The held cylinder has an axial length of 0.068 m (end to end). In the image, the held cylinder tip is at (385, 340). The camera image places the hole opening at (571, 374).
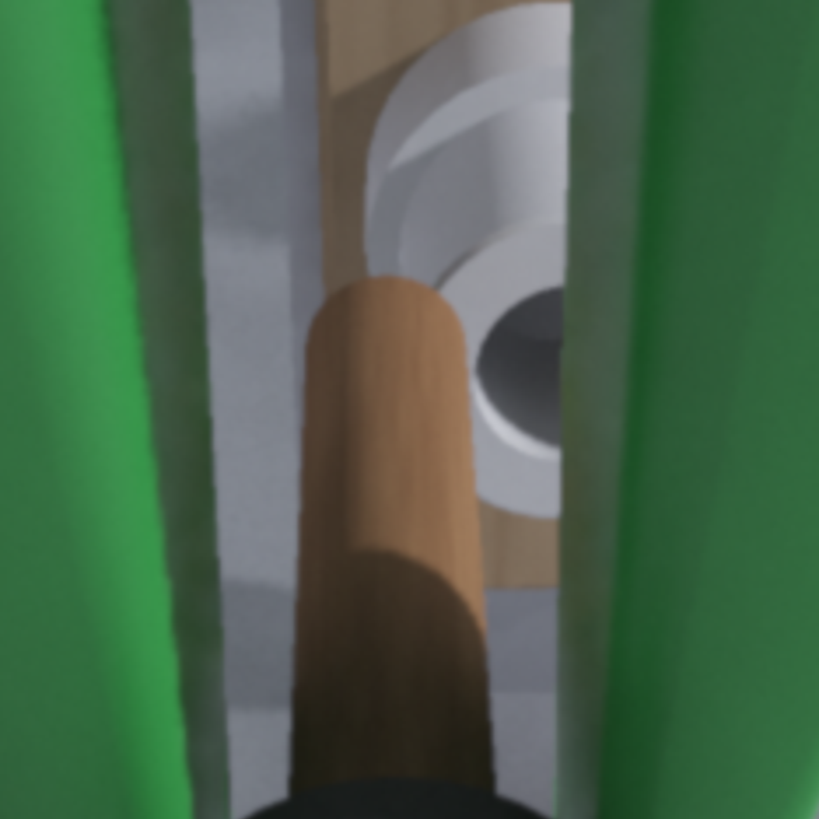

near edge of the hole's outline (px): (566, 284)
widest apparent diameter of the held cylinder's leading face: 115 px
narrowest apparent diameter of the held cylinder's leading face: 105 px
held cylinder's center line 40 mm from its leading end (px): (391, 775)
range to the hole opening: 14.7 cm
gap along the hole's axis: 4.2 mm
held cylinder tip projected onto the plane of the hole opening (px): (385, 306)
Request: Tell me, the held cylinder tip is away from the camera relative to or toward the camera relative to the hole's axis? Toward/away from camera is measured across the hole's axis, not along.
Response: toward
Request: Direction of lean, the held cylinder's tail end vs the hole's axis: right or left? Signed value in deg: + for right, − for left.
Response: 0
